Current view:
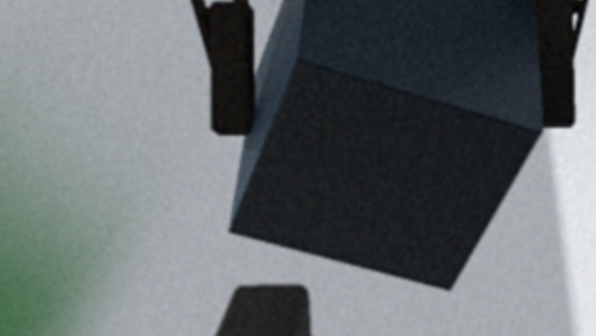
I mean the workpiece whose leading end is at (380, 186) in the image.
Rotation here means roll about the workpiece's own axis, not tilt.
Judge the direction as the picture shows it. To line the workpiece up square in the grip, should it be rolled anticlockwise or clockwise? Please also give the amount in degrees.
Anticlockwise, 23°

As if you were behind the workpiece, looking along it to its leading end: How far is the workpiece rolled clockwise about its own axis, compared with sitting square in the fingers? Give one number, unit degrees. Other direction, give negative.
-23
